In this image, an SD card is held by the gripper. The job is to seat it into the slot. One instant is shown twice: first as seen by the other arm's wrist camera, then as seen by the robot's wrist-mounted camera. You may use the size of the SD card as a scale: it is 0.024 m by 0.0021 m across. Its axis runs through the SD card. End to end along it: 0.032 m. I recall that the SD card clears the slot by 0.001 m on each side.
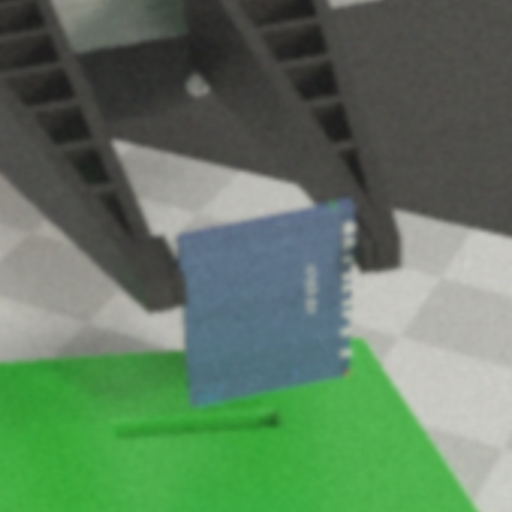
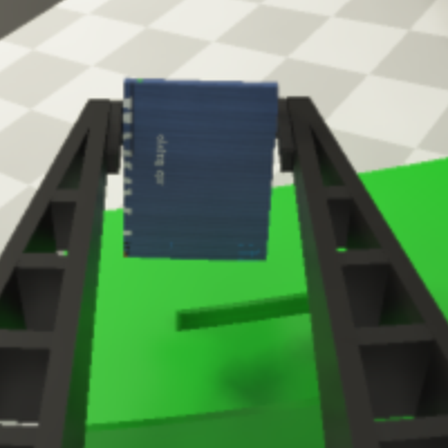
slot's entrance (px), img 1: (196, 423)
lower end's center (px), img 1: (268, 387)
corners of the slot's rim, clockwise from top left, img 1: (111, 421), (273, 409), (281, 424), (117, 437)
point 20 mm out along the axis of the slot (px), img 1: (209, 311)
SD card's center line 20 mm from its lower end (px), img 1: (266, 286)
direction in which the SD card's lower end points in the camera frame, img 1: [0.15, 0.70, 0.69]
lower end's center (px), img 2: (194, 257)
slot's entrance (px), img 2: (255, 310)
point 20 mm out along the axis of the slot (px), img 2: (241, 221)
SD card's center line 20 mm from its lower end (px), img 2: (198, 151)
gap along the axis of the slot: 9.3 mm
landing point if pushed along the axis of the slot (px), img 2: (202, 296)
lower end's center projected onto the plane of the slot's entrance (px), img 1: (261, 438)

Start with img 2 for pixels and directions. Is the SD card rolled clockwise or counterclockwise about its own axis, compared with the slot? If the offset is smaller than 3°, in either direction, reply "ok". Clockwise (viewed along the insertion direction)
ok

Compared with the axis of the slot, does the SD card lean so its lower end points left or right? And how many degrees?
left, 11°

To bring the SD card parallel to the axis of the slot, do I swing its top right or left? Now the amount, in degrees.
left, 11°

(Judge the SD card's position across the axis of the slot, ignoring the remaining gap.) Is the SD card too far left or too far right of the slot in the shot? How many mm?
Left, 8.4 mm

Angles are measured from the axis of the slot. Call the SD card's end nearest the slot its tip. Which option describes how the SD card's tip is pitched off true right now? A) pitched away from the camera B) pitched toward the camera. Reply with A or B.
B

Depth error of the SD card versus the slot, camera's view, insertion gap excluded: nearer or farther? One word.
farther

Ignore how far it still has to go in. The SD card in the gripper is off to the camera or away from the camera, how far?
Away from the camera, 5.9 mm.
